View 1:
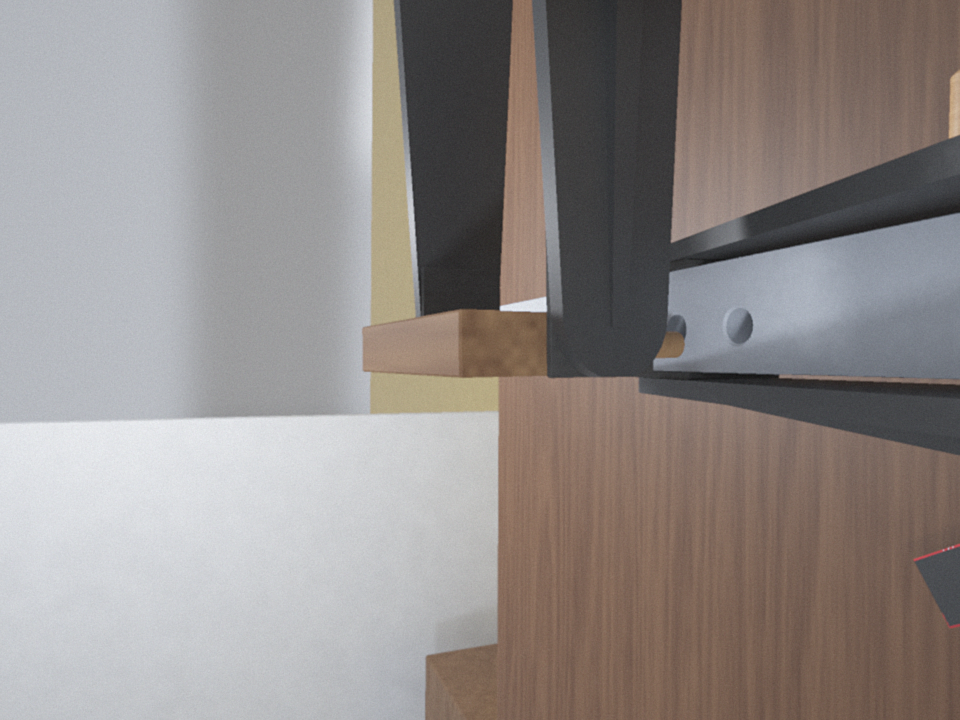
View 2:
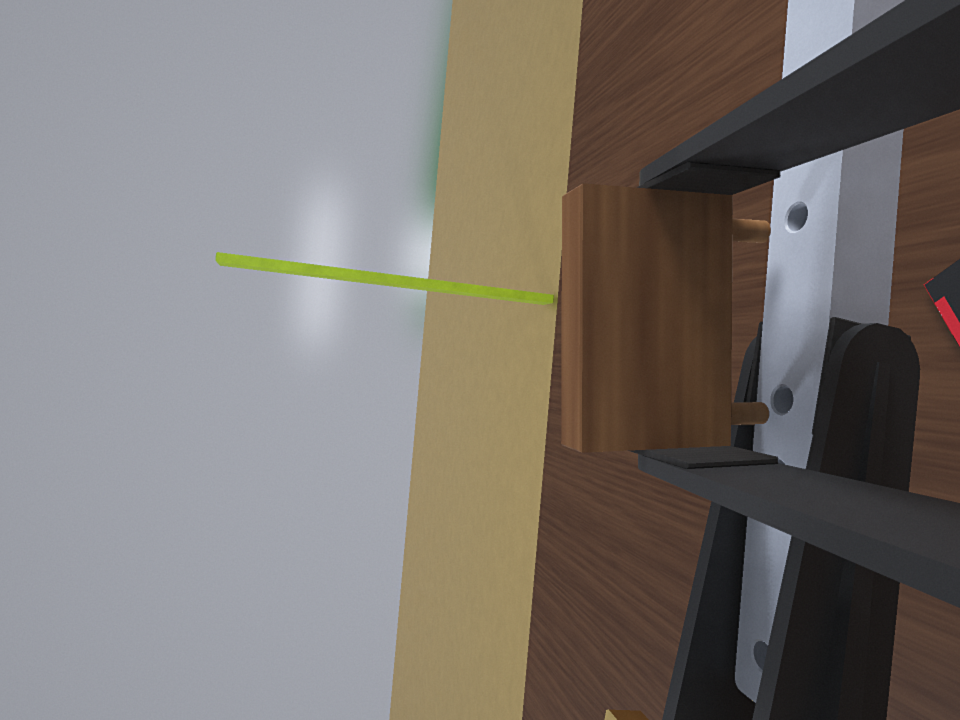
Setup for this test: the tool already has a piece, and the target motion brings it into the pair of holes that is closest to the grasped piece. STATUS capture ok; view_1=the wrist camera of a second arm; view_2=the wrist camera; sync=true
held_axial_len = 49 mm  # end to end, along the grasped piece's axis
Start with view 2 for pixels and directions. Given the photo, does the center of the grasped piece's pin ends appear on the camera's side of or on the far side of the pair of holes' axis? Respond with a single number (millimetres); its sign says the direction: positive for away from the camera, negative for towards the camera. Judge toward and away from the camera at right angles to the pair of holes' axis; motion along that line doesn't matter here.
+2

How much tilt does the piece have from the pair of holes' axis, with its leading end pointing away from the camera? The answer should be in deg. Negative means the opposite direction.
+0.8

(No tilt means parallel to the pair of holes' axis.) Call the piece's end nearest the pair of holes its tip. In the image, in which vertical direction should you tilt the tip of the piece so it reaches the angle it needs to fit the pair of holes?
Down

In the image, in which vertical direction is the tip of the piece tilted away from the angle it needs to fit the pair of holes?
Up
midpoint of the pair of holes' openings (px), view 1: (615, 334)
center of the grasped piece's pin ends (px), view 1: (609, 346)
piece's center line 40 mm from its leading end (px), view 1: (445, 347)
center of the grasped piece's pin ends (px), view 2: (764, 322)
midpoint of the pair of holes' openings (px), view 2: (788, 308)
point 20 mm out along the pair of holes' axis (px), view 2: (714, 299)
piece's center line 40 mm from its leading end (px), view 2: (609, 320)
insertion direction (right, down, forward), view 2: [0.96, 0.08, 0.26]
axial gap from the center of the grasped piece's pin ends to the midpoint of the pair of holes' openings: 4 mm
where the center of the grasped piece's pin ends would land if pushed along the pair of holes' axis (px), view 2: (778, 324)
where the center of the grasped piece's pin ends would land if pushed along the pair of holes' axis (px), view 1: (624, 346)
